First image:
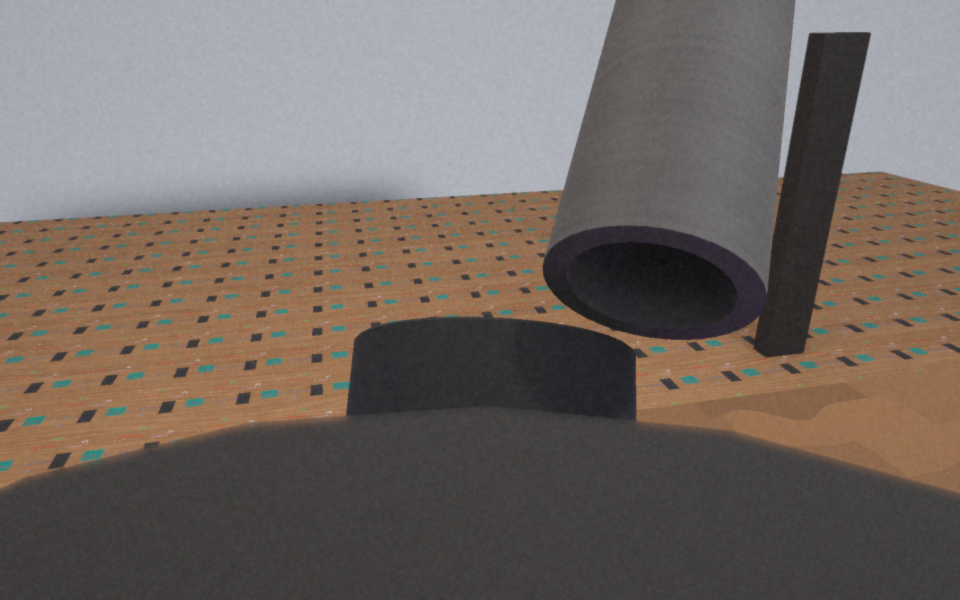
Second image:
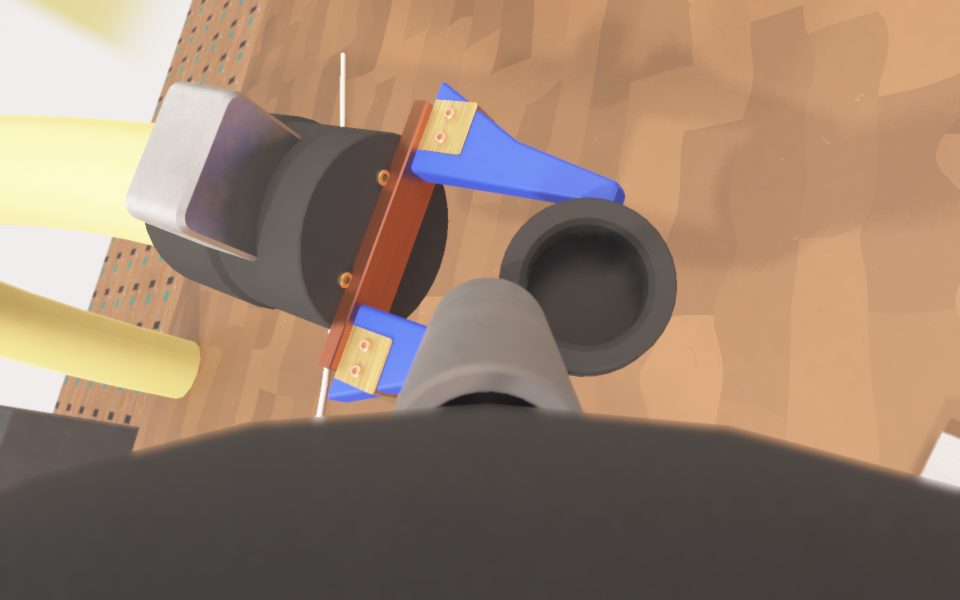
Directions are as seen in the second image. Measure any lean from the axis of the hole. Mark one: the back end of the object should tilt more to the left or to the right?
left
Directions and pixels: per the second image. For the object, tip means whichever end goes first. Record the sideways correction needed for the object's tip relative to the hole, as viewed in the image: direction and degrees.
Right, 5°
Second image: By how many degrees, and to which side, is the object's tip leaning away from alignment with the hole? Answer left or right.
5 degrees, left
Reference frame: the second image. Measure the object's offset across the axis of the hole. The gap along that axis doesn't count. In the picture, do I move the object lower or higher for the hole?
Move it higher in the picture.
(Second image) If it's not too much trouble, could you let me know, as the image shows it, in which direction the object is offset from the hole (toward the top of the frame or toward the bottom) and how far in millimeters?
Toward the bottom of the frame, 12.5 mm
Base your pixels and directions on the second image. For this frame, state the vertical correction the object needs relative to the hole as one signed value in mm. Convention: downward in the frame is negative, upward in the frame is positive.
+12.5 mm
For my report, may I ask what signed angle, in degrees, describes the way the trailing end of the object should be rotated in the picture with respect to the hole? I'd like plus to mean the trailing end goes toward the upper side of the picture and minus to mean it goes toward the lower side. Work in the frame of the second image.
+15°
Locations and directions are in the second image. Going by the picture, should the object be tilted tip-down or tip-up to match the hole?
tip-down
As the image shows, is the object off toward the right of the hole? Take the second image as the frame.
No
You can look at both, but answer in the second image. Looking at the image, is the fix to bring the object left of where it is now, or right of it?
The fix is to bring it right.
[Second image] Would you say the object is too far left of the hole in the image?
Yes
